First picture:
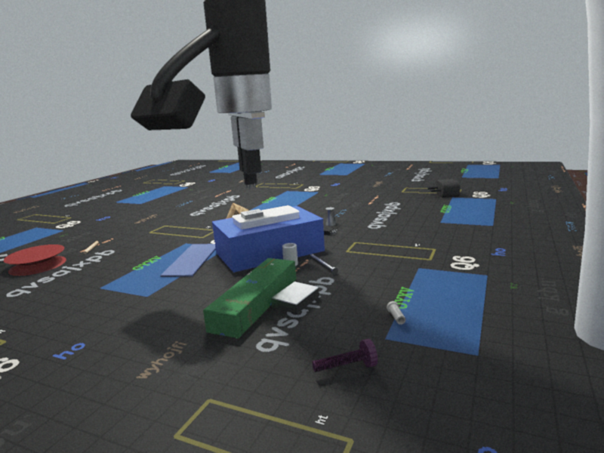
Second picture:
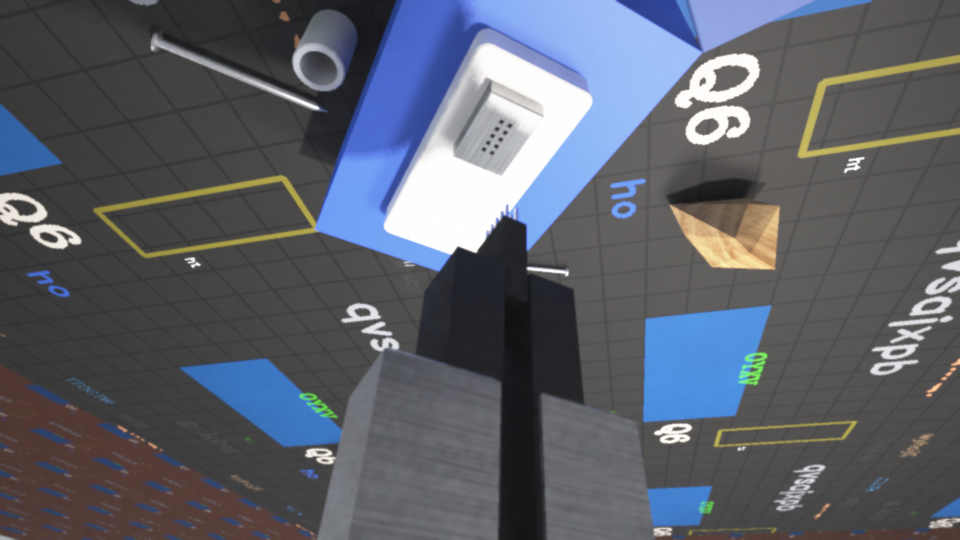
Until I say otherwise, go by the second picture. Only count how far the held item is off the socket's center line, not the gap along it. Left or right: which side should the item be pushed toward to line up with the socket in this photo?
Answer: left

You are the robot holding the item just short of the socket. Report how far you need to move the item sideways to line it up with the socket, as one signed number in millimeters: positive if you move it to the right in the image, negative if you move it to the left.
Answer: -1.2 mm

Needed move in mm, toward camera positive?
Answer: 4.4 mm

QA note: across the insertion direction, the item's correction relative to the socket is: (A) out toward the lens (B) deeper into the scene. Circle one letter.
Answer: A

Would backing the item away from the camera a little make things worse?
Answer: Yes
